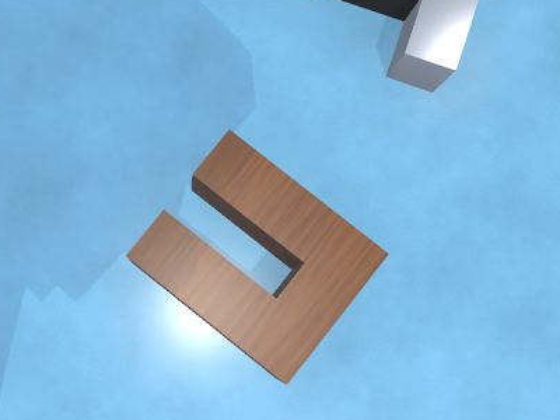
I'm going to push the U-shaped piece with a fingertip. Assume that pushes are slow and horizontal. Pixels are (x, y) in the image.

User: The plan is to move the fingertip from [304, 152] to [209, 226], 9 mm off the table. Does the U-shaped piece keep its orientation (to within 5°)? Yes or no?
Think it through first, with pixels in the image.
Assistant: In the image, it goes mostly left.
The center of mass is at [258, 263].
The push's line passes above the center of mass.
Pushing left, above the center of mass, turns it counterclockwise.
Answer: No
